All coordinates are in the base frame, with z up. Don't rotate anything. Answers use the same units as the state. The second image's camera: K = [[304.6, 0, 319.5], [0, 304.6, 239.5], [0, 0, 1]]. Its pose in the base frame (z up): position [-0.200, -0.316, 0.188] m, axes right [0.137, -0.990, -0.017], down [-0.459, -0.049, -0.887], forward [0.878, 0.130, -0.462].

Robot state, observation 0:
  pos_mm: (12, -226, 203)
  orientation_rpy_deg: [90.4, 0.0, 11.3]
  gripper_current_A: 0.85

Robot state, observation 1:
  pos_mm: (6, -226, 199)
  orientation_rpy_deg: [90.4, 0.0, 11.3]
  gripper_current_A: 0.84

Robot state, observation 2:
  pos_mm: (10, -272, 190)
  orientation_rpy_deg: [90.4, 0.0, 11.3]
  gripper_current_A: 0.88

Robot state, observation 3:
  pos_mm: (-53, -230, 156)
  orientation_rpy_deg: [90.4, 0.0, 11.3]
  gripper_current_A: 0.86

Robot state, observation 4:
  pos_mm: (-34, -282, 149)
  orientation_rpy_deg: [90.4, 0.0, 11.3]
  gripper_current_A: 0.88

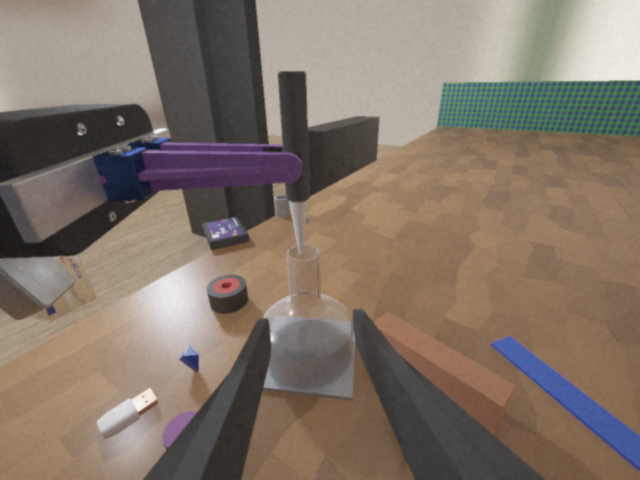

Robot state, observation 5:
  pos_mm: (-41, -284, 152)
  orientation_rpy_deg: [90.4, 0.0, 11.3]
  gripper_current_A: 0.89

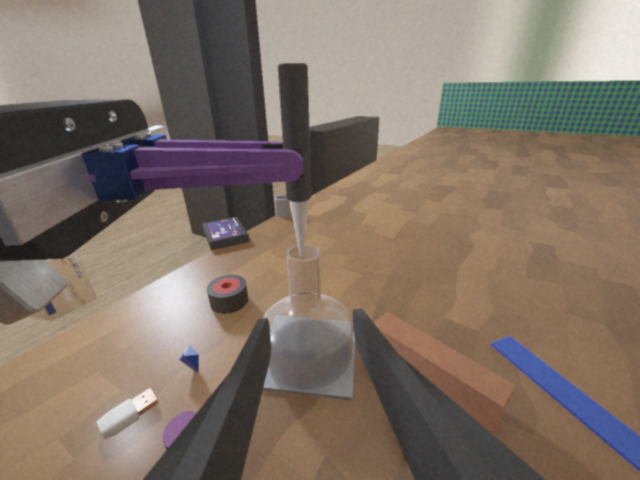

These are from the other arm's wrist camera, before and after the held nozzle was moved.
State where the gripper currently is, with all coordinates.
(-41, -284, 152)
